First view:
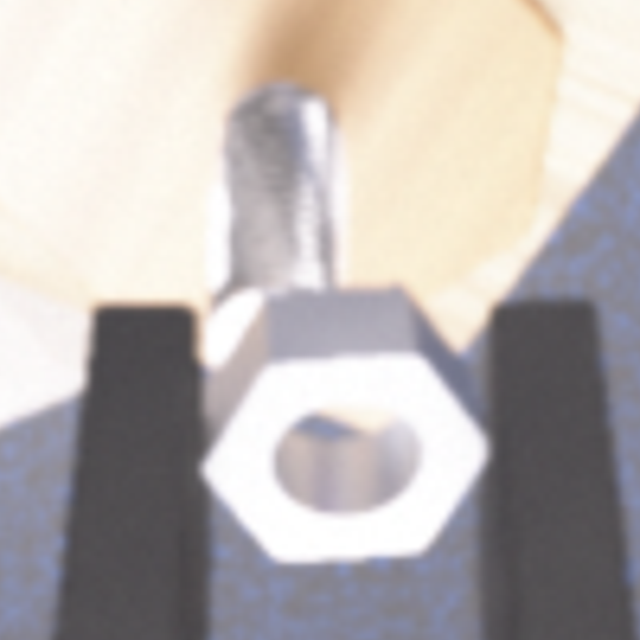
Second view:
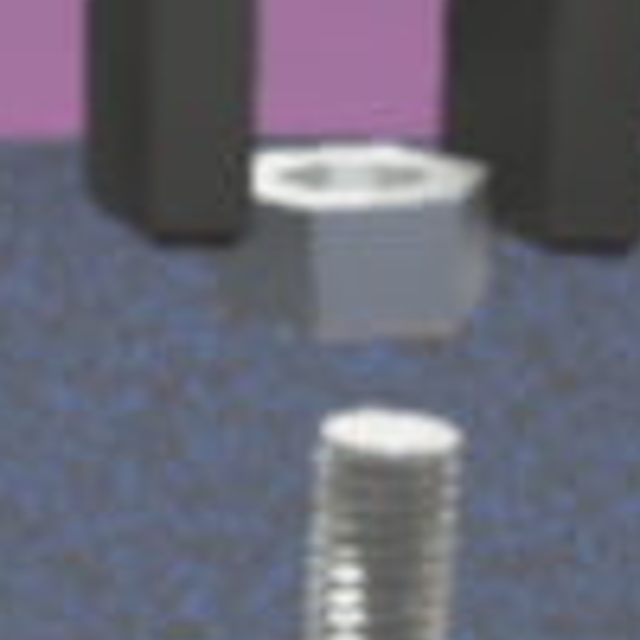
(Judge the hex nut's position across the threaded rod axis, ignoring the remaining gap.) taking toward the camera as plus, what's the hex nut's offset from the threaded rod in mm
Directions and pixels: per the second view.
+6 mm
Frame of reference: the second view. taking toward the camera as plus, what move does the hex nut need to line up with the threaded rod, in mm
-6 mm
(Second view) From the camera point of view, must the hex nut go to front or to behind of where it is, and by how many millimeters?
To behind, 6 mm
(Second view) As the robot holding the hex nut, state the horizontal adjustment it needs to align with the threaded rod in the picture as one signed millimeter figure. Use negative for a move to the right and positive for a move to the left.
-3 mm
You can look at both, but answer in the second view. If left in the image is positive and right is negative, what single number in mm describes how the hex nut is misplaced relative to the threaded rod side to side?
+3 mm
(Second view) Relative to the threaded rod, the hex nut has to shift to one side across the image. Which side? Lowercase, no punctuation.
right
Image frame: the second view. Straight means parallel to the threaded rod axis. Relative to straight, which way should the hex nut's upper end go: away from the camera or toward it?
Its upper end should go away from the camera.
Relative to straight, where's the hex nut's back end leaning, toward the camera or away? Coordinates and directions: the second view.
It's leaning toward the camera.
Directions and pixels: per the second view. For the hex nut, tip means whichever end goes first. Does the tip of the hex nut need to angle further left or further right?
Further left
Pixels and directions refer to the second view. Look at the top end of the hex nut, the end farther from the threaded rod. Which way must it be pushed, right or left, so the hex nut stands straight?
Right
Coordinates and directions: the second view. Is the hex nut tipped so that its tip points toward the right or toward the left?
Its tip points toward the right.
